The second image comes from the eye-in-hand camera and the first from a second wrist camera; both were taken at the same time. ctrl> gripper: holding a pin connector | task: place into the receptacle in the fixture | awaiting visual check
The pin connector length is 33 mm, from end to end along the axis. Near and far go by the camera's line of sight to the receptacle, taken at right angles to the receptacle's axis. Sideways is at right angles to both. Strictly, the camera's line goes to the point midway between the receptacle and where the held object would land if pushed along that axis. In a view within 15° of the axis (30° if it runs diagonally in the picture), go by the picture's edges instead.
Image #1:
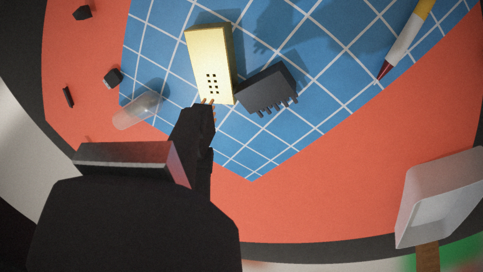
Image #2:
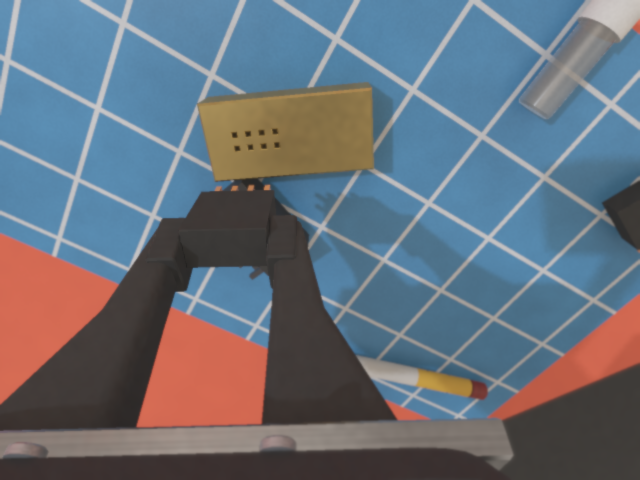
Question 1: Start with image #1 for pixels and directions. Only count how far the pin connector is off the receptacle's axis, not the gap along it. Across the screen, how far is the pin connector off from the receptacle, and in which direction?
8 mm to the right
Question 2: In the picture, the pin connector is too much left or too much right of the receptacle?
Too much right
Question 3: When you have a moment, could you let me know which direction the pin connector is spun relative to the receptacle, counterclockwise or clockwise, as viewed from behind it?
Clockwise
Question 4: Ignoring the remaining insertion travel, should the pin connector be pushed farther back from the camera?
Yes.
